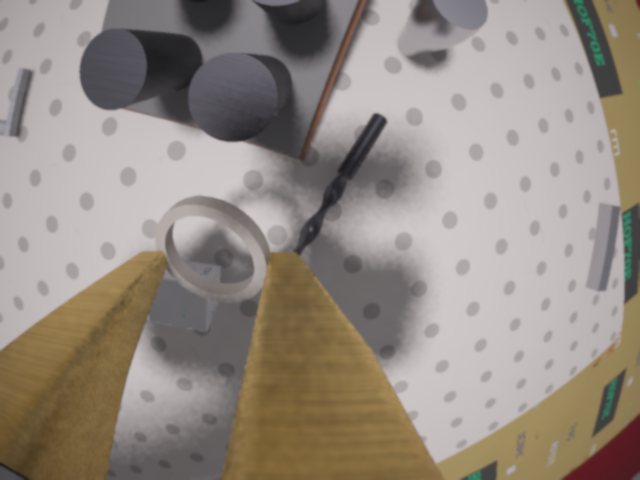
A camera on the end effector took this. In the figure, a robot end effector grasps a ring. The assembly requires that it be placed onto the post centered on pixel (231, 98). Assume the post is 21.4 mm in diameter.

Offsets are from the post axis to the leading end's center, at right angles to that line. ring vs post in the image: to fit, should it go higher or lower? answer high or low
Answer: high
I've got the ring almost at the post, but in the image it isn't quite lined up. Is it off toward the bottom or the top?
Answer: bottom
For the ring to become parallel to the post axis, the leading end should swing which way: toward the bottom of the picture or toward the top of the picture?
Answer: Down
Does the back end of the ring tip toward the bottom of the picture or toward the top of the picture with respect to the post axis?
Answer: Down
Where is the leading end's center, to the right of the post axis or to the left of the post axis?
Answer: Left
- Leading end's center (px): (214, 247)
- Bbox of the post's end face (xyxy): [188, 53, 277, 142]
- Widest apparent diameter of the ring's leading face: 117 px
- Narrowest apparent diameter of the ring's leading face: 84 px
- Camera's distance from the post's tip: 8.0 cm
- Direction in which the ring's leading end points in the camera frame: [0.15, -0.57, 0.81]
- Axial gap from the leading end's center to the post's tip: 4.0 mm
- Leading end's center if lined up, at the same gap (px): (227, 100)
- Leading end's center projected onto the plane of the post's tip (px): (218, 240)
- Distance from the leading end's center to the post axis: 38.3 mm
